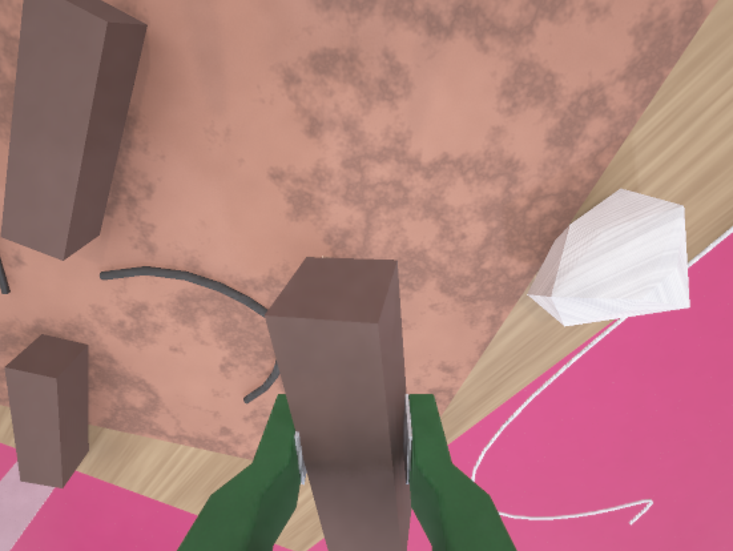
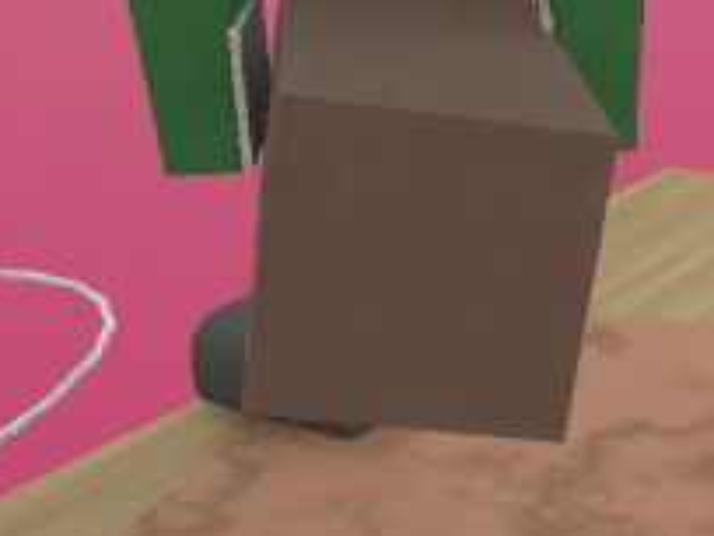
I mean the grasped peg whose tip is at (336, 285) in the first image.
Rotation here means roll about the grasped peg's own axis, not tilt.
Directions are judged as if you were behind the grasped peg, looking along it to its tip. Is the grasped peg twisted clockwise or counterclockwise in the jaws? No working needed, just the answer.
counterclockwise
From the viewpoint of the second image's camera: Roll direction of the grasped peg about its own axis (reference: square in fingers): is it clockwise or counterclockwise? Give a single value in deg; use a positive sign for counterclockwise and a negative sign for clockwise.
-12
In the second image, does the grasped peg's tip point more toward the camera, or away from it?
toward
